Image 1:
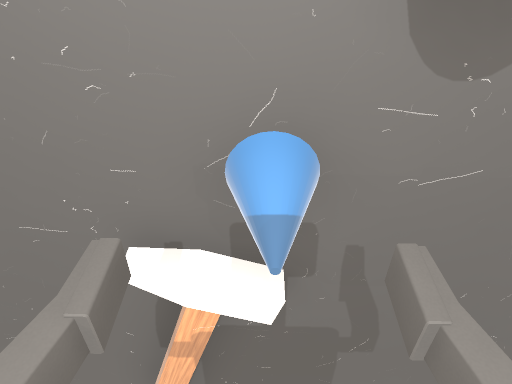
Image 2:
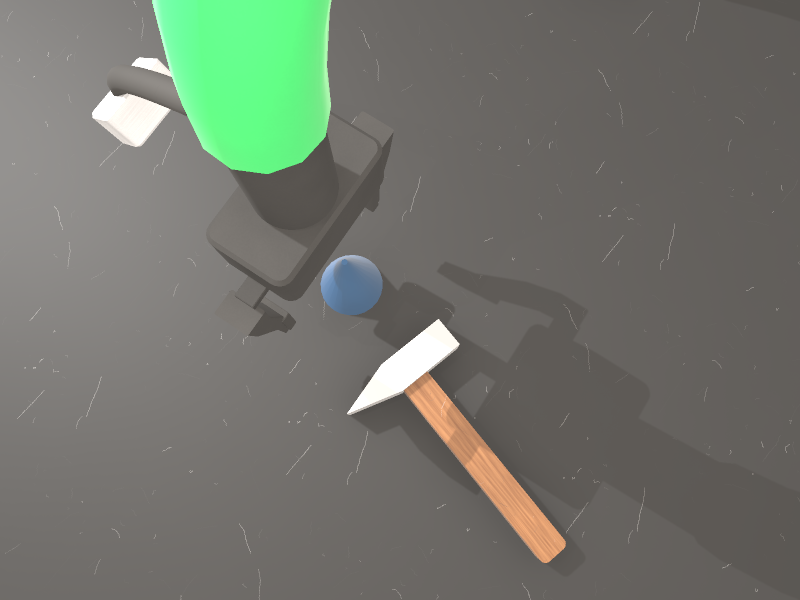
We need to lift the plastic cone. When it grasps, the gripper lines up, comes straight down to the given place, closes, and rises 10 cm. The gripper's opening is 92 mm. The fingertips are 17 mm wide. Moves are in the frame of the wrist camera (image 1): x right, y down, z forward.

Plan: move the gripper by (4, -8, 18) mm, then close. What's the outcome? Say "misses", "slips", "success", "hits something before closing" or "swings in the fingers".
success

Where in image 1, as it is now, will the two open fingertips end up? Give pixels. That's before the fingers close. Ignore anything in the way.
(152, 230) and (384, 234)

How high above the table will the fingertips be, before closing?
52 mm

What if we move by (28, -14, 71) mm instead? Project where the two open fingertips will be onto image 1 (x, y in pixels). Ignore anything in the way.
(224, 209) and (396, 212)

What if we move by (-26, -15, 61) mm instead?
(115, 207) and (295, 210)

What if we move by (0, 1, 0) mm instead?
(126, 261) and (389, 266)

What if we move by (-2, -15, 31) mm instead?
(147, 211) and (360, 215)
